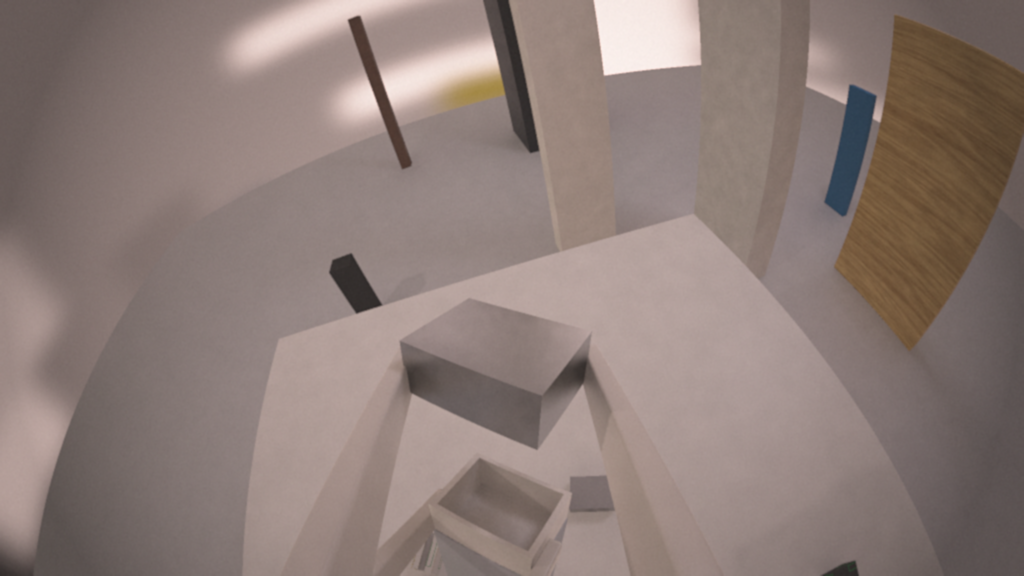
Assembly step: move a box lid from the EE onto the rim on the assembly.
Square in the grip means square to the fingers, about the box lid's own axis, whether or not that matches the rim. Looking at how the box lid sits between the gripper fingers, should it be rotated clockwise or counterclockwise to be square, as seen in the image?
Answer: Counterclockwise
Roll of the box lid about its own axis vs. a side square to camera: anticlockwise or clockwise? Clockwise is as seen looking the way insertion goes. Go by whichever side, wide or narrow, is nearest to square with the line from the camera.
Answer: clockwise
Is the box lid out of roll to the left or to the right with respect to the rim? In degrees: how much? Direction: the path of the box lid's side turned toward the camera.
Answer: 0°
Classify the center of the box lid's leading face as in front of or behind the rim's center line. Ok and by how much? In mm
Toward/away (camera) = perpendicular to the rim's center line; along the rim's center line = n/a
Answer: behind, 14.8 mm
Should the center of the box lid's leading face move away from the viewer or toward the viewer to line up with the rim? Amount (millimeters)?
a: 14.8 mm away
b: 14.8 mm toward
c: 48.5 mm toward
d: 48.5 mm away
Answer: b
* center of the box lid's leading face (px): (497, 388)
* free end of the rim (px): (501, 500)
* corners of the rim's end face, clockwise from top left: (476, 452), (572, 492), (532, 558), (428, 503)
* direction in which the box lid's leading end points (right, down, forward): [-0.02, 0.92, 0.39]
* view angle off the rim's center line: 34°
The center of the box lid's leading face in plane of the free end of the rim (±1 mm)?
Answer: no
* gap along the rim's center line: 56.4 mm
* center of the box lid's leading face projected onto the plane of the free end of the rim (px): (498, 476)
